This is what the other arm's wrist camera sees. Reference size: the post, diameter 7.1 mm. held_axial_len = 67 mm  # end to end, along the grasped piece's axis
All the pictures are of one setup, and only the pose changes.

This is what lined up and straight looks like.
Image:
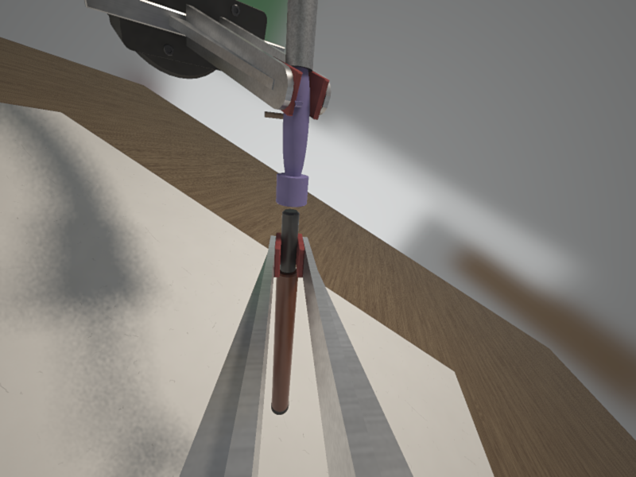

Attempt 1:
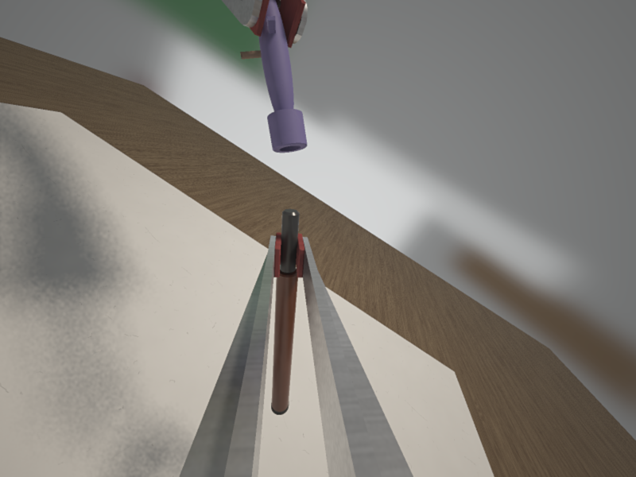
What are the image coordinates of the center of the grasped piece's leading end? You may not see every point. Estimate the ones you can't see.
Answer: (290, 148)
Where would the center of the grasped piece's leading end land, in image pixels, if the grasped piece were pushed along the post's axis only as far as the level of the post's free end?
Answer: (286, 214)
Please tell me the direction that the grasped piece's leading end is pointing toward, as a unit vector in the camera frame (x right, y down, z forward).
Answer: [0.15, 0.98, 0.14]

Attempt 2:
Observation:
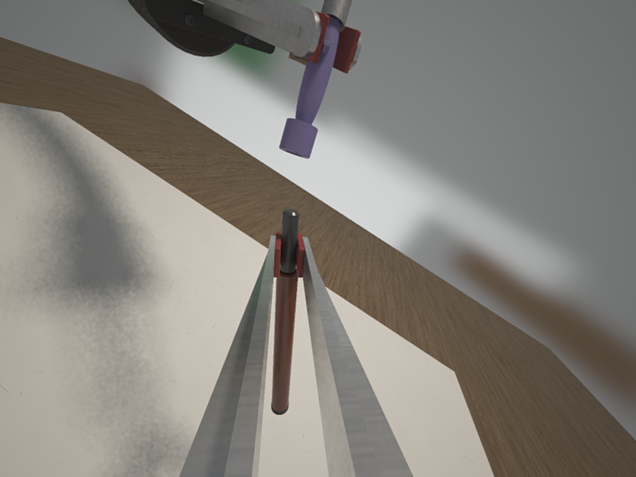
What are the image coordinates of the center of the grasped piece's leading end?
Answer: (294, 153)
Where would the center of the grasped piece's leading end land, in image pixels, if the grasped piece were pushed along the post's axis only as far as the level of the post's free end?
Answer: (291, 208)
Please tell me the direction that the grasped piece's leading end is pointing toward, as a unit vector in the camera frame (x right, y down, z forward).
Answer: [-0.31, 0.93, 0.19]

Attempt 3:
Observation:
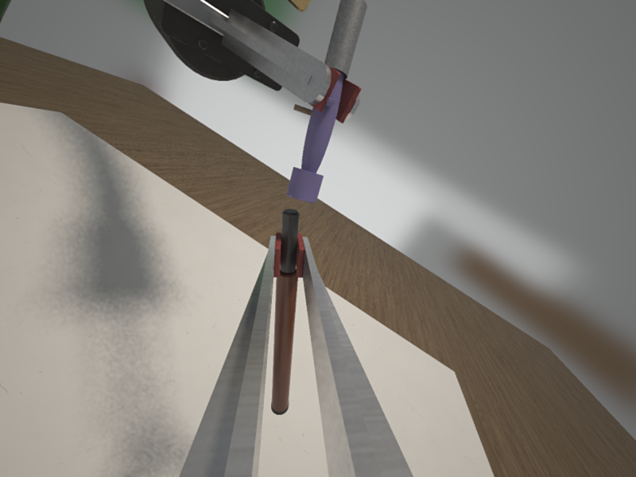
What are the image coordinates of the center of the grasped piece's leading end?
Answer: (301, 198)
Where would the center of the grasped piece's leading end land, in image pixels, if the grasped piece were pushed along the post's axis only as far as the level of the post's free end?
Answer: (300, 211)
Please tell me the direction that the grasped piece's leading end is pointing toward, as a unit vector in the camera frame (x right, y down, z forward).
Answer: [-0.28, 0.93, 0.25]

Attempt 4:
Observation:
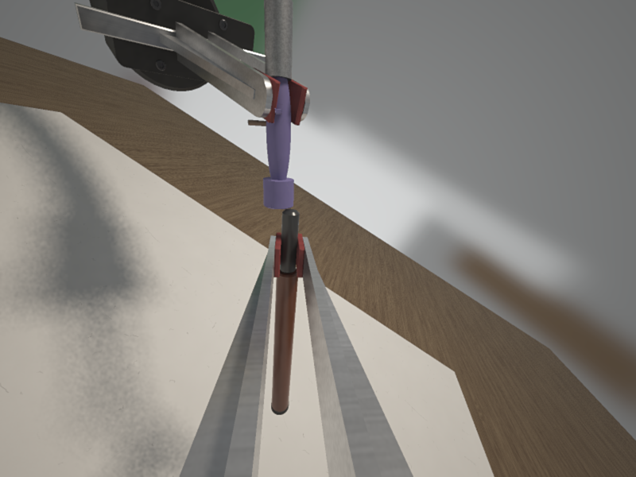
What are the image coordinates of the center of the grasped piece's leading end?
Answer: (278, 205)
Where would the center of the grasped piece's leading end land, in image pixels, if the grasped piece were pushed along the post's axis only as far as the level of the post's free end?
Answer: (278, 206)
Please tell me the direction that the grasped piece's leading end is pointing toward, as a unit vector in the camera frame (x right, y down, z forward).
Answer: [-0.06, 0.93, 0.37]

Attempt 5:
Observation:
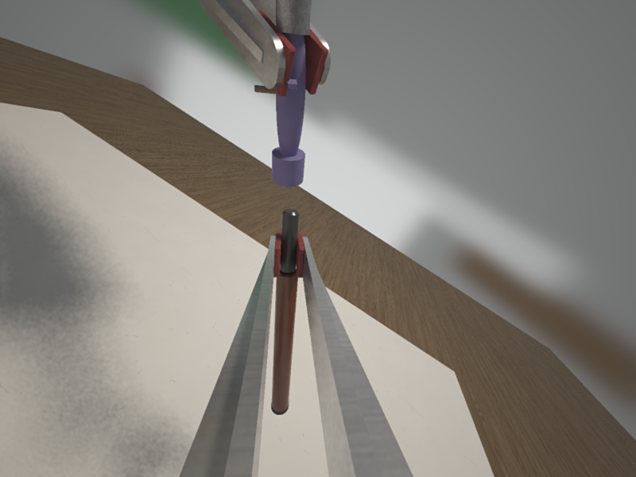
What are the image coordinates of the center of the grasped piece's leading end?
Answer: (287, 179)
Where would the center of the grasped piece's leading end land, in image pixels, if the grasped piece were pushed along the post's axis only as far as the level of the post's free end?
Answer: (286, 208)
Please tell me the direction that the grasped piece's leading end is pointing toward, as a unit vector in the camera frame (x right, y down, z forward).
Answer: [-0.11, 0.73, 0.68]

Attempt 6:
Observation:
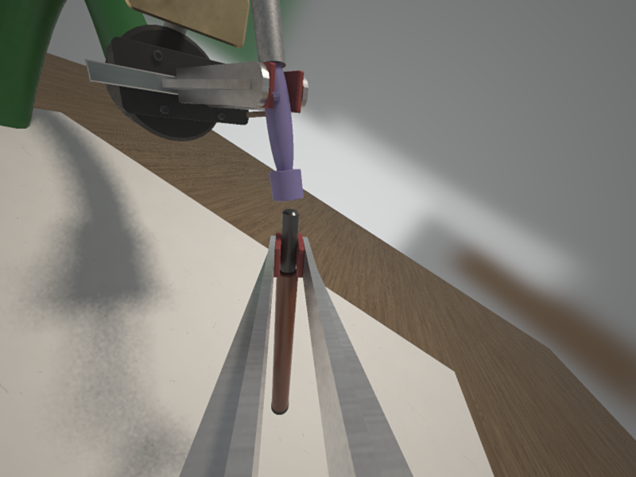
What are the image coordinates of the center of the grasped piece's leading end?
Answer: (288, 198)
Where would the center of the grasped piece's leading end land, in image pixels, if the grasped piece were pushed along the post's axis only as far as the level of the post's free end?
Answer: (287, 210)
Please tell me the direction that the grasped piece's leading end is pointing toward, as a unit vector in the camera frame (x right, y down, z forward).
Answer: [0.08, 0.95, 0.31]

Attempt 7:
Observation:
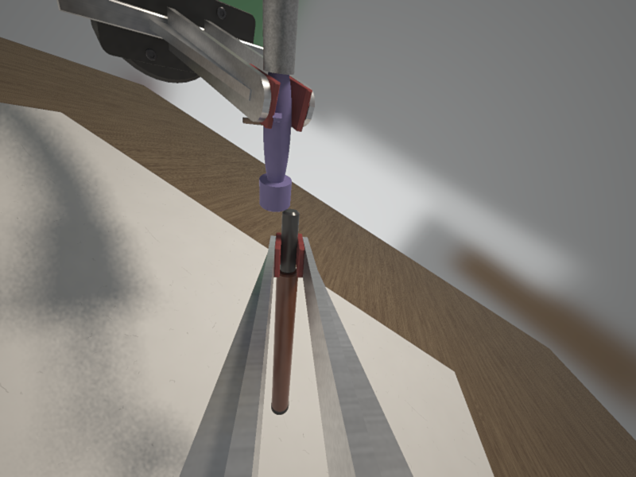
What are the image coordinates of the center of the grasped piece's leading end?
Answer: (275, 204)
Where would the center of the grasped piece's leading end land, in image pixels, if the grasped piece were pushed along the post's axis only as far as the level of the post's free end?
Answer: (274, 208)
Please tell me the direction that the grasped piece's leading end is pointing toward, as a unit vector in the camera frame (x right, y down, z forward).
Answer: [-0.13, 0.78, 0.62]
